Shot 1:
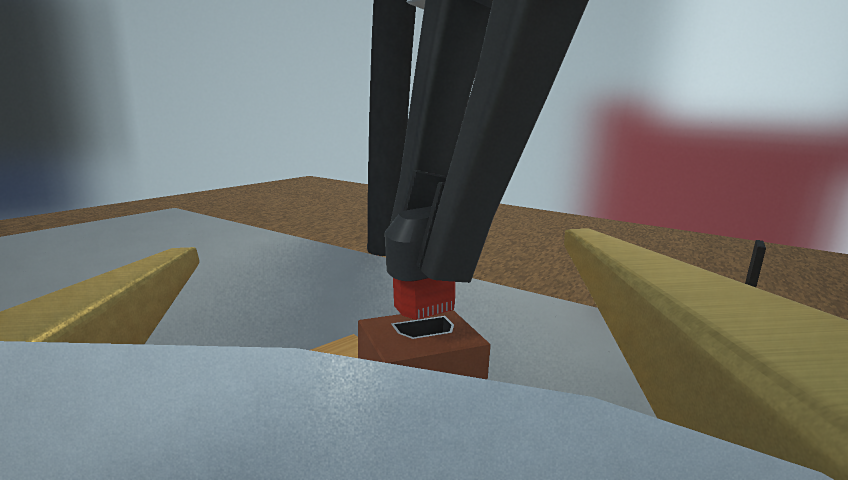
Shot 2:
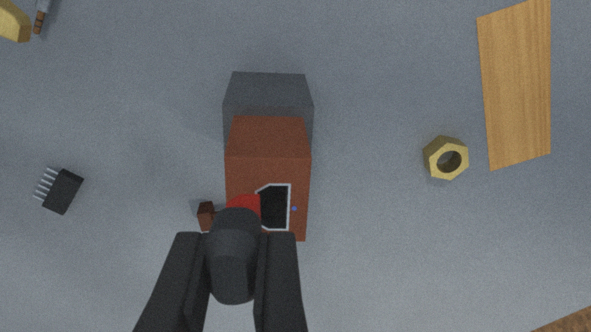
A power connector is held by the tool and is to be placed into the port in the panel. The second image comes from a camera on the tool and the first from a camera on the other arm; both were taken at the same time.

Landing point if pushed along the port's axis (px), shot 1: (426, 341)
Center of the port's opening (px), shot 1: (425, 327)
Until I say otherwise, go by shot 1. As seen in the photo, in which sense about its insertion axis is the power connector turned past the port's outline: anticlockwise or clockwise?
anticlockwise
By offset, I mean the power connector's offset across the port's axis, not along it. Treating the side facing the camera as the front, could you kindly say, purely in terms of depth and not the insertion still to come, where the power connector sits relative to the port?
In front of it
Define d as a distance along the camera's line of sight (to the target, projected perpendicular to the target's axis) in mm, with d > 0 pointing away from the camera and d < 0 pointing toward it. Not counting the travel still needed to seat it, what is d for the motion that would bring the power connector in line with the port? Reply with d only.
11.0
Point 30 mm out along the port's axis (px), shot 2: (272, 257)
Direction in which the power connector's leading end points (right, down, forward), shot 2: [0.00, -0.40, 0.91]
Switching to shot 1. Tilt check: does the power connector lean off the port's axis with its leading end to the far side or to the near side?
Far side
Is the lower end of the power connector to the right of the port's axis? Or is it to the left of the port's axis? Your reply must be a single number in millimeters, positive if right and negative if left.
0.6
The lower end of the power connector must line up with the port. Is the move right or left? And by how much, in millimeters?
Left, 0.6 mm
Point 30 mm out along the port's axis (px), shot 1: (428, 252)
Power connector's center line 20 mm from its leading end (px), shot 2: (237, 250)
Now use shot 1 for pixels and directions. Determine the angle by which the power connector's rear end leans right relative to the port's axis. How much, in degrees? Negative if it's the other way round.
-3
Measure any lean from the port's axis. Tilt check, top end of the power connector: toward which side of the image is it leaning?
Left
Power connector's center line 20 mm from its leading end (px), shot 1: (426, 255)
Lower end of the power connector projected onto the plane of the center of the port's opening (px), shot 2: (246, 199)
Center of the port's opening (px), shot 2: (272, 207)
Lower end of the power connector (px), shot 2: (244, 218)
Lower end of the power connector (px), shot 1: (427, 307)
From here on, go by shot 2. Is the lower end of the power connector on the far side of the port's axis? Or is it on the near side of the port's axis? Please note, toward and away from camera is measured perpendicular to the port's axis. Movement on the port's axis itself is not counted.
Near side
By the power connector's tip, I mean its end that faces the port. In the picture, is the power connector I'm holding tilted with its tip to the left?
No
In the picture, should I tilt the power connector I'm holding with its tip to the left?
Yes
